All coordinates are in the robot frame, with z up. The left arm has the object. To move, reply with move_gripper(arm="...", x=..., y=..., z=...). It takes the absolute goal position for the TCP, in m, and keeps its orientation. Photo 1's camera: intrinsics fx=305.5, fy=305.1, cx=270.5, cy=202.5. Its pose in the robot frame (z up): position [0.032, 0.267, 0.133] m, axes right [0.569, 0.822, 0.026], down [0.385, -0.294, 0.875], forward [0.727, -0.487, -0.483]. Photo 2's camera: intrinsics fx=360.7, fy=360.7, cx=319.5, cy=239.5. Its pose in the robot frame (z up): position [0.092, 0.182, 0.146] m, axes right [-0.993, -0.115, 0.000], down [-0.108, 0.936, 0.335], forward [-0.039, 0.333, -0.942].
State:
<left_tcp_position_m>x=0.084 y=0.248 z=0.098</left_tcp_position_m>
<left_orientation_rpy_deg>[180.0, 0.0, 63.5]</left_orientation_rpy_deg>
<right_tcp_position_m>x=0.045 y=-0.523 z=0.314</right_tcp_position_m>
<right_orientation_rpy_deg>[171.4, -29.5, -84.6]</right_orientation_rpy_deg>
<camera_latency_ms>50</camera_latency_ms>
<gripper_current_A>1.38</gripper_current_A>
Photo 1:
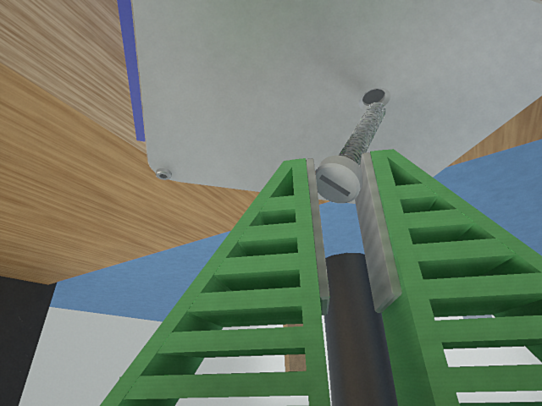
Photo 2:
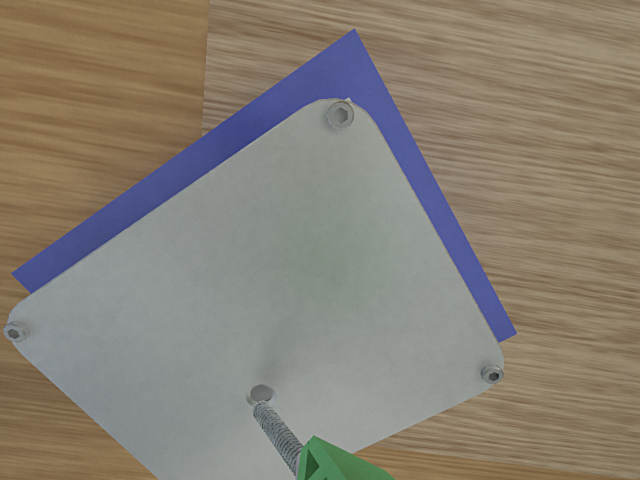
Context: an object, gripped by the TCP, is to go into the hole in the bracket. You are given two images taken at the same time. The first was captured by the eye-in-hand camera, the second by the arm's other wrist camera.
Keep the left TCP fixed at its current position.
move_gripper(arm="left", x=0.084, y=0.248, z=0.098)
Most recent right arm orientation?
[171.4, -29.5, -84.6]
